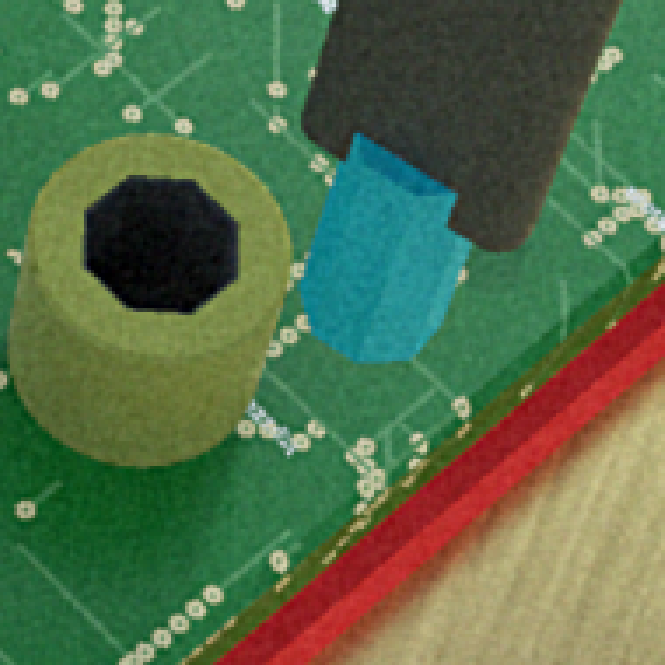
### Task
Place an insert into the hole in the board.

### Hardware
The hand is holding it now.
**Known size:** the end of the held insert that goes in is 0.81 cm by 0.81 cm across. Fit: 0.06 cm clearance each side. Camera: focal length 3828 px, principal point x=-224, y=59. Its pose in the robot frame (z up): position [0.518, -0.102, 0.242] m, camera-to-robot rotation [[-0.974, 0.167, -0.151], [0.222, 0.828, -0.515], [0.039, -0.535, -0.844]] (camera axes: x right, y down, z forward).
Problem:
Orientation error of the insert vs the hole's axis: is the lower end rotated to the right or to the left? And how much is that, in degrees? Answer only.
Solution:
0 deg

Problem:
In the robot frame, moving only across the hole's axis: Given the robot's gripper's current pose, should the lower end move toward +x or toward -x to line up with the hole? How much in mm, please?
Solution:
8 mm +x

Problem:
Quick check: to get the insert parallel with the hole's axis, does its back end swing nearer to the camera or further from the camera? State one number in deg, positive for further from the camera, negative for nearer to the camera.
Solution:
-7

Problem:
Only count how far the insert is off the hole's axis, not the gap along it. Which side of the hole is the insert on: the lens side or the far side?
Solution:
the lens side

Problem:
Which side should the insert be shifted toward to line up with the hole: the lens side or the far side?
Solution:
the far side

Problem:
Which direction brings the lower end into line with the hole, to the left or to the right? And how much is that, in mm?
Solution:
13 mm left

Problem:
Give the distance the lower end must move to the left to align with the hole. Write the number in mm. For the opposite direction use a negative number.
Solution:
13

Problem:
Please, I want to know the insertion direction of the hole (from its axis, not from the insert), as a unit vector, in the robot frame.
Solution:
[0.00, 0.00, -1.00]

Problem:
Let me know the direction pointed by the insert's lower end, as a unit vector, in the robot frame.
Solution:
[0.07, 0.11, -0.99]

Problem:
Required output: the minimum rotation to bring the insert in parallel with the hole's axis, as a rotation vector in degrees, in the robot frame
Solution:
[-6, 4, 0]

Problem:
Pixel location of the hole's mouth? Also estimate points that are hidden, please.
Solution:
x=161, y=244

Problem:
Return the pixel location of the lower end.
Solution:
x=368, y=309

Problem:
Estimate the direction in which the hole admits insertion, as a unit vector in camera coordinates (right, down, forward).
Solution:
[-0.04, 0.54, 0.84]

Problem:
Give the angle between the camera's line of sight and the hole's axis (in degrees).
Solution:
31

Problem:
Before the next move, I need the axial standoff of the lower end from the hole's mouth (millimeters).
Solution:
10

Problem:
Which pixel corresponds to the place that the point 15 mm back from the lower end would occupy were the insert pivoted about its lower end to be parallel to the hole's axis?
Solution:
x=413, y=182

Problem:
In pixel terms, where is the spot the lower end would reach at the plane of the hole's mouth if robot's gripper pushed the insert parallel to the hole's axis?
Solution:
x=340, y=387

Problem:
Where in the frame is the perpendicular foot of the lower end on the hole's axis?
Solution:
x=181, y=162
